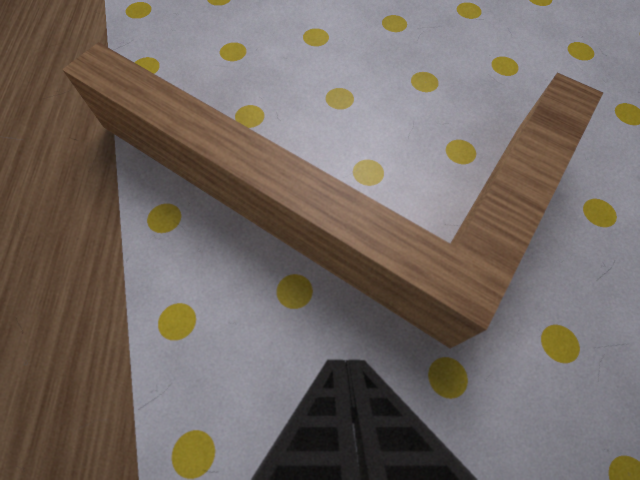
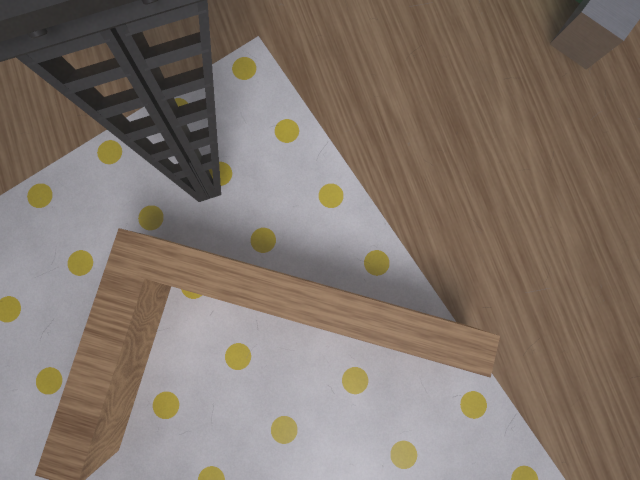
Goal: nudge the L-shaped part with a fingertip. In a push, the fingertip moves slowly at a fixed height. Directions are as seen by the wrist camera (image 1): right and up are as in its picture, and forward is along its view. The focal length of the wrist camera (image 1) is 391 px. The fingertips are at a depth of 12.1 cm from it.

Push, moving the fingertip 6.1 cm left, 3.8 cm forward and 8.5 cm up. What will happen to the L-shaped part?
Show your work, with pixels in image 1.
The push goes from (345, 366) to (188, 126).
In image 1, it goes mostly up.
The center of mass is at (350, 187). Projected to the push's height, it's at (349, 193).
The push's line passes left of the center of mass.
Pushing up, left of the center of mass, turns it clockwise.
Answer: It slides, and turns clockwise by about 10° (seen from above).
